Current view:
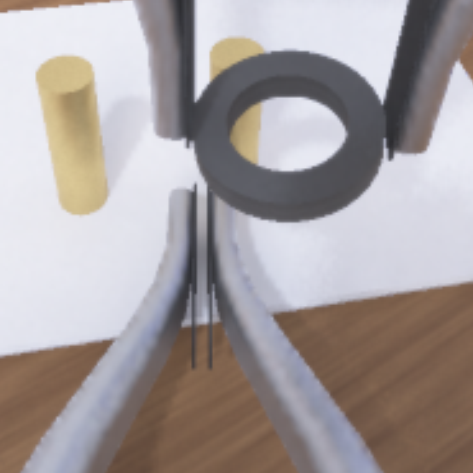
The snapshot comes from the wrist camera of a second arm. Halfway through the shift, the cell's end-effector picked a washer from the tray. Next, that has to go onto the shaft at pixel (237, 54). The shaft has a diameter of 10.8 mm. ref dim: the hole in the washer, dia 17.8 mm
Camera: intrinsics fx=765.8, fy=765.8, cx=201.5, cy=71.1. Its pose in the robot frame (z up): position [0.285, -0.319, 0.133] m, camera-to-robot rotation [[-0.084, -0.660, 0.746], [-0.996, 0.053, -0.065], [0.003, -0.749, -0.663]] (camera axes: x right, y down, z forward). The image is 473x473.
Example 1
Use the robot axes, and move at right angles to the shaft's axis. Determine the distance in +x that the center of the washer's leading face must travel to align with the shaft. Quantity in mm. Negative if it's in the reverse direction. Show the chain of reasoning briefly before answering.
Move right ≈ -9.5 mm, along [-0.19, -0.98, 0.00]
Move away from the camera ≈ 32.4 mm, along [0.98, -0.19, 0.00]
x: -9.5 × -0.19 + 32.4 × 0.98 = 33.6 mm
=> 33.6

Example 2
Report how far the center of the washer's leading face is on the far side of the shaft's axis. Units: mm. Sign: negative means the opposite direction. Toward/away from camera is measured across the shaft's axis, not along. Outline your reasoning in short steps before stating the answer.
Bottom at (287, 141), shaft at (237, 54)
Gap along the axis ≈ 10.9 mm
Pushed straight on, it lands at (282, 188)
Its miss has a component of 129.3 px towards the camera
Scale that way ≈ 3.99 px/mm
Offset = 129.3 / 3.99 = 32.4 mm
=> -32.4

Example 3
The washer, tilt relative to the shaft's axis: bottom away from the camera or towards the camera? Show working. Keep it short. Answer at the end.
If it were straight, the washer would be seen about 44° from end-on
It's seen about 37° from end-on
Its top leans 44 - 37 = 7° towards the camera, so its bottom points away from the camera
=> Away

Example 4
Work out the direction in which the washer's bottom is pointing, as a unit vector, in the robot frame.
[0.10, -0.12, -0.99]

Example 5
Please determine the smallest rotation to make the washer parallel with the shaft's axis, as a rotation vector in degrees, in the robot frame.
[7, 6, 0]

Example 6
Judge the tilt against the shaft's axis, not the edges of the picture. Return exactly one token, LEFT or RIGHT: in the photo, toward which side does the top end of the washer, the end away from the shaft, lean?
LEFT

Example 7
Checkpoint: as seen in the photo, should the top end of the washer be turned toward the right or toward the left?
right
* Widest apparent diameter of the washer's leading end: 189 px
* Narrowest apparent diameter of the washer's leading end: 151 px
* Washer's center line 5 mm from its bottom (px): (287, 120)
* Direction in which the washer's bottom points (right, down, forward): [0.11, 0.67, 0.74]
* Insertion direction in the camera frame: [0.00, 0.75, 0.66]
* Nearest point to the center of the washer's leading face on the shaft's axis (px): (239, 8)
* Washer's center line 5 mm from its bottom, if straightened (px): (290, 118)
